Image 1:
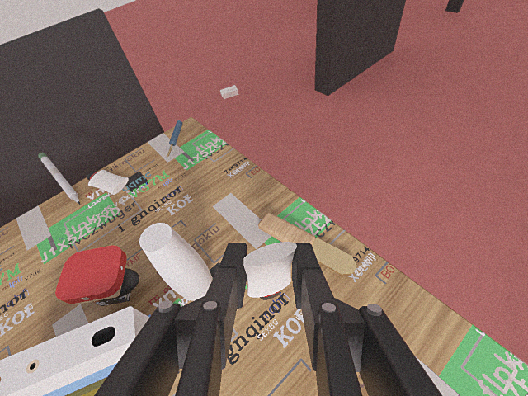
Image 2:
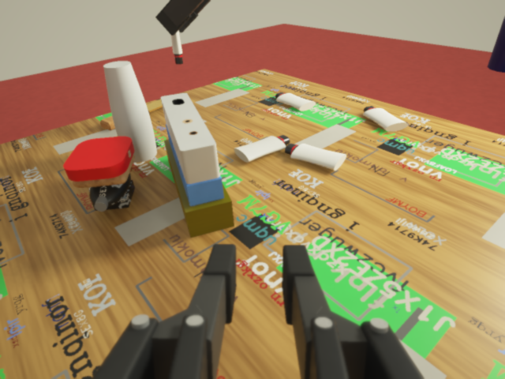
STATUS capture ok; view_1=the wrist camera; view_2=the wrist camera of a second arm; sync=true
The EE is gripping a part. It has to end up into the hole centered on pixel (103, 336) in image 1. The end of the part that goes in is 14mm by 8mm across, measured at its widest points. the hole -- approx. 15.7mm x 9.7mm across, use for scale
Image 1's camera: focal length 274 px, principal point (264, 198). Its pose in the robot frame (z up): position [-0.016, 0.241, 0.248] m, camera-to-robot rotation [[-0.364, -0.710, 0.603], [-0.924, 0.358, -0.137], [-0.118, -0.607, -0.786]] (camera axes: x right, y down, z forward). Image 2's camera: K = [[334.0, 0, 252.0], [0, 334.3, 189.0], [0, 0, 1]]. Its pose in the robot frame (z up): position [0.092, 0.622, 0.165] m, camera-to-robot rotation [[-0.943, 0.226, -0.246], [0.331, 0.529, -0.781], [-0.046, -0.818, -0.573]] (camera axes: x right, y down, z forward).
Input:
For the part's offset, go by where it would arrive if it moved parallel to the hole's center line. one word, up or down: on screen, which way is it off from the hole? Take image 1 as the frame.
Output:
up

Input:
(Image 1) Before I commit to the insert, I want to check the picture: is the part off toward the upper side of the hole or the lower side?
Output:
It's off toward the upper side in the picture.

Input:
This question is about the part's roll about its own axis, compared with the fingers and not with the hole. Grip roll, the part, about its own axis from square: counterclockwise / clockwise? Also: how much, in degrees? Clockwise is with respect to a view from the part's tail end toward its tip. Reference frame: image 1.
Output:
21° counterclockwise

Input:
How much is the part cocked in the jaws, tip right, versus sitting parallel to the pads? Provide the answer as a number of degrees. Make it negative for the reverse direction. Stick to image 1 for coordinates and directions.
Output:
0

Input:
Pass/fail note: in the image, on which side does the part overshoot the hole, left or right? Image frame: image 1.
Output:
Right

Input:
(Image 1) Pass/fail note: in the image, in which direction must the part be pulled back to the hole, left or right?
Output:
Left

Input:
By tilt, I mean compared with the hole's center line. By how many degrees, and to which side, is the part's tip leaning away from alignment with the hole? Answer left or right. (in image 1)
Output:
6 degrees, left

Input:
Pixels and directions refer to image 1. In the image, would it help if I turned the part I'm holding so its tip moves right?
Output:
Yes
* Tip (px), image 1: (269, 292)
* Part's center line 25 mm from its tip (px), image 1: (269, 277)
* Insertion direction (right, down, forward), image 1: [0.12, 0.61, 0.79]
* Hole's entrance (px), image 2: (178, 101)
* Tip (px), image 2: (179, 63)
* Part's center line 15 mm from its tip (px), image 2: (177, 48)
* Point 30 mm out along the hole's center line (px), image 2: (171, 64)
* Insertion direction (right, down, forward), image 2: [0.05, 0.82, 0.57]
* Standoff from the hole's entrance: 3.8 mm
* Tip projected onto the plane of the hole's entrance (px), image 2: (179, 67)
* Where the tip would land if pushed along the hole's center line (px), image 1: (270, 294)
